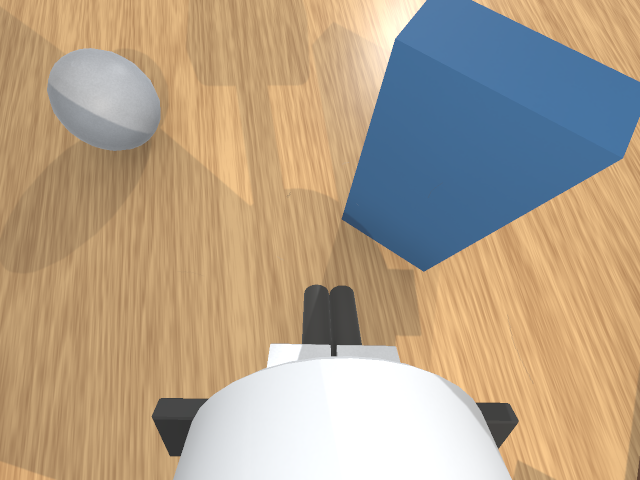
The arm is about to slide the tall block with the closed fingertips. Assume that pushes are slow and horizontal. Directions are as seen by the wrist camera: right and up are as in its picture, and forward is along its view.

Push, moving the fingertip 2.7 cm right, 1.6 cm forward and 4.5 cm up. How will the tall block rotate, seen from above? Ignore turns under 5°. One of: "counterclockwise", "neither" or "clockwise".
clockwise

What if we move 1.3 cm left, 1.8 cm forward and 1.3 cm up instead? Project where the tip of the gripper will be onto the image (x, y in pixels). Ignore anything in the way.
(302, 265)

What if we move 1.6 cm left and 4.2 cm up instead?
(294, 207)

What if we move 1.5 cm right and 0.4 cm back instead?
(361, 299)

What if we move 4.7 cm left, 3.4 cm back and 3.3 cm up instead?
(197, 223)
